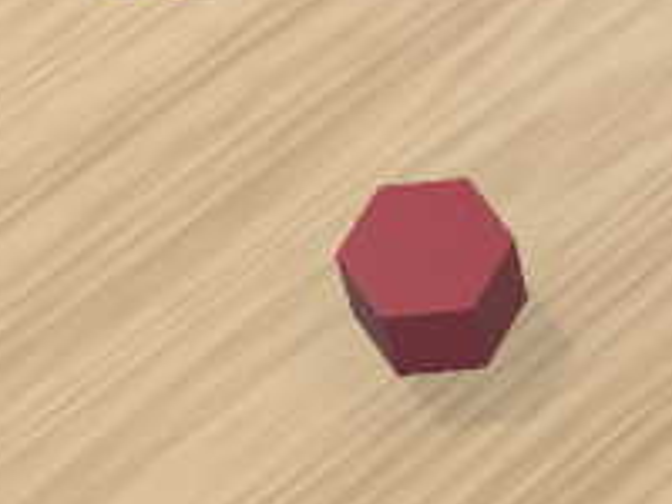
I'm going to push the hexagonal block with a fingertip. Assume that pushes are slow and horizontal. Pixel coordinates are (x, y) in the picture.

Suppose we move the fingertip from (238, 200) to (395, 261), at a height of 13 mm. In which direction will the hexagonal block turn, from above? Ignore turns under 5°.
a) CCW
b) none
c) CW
b
